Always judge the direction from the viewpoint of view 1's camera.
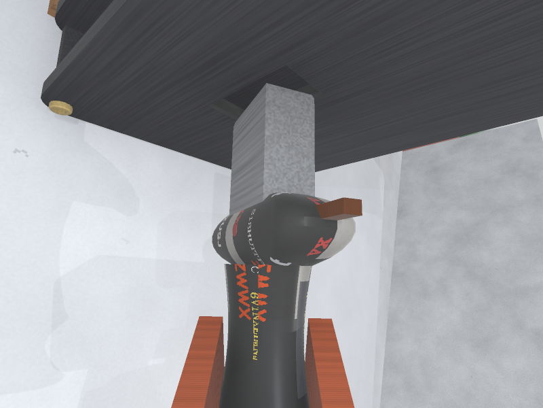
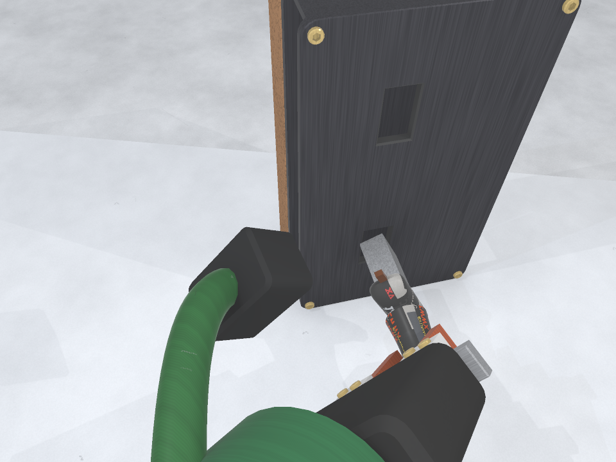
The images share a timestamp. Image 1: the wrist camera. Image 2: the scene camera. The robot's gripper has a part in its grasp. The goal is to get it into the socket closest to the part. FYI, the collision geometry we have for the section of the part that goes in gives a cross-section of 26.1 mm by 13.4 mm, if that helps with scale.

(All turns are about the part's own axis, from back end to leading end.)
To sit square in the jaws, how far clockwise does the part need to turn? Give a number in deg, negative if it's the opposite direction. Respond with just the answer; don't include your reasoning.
-23

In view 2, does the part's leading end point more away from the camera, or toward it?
away

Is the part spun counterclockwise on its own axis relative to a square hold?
no
